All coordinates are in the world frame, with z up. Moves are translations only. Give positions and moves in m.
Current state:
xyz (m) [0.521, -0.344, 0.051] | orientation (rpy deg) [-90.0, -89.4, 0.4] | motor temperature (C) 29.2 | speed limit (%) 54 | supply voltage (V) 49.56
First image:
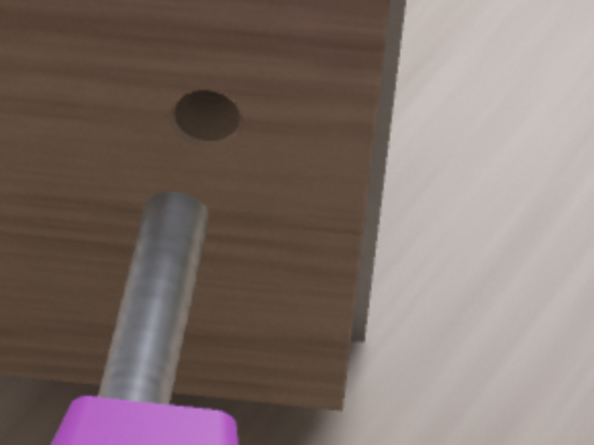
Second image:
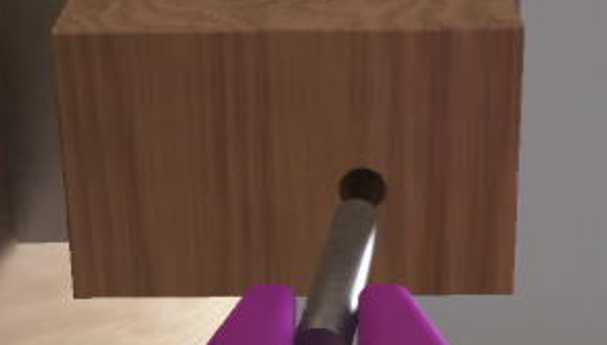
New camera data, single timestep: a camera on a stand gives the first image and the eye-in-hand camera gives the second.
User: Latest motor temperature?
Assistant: 29.2 C

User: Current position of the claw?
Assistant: [0.521, -0.344, 0.051]

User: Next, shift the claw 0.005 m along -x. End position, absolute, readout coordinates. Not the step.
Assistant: [0.516, -0.344, 0.051]
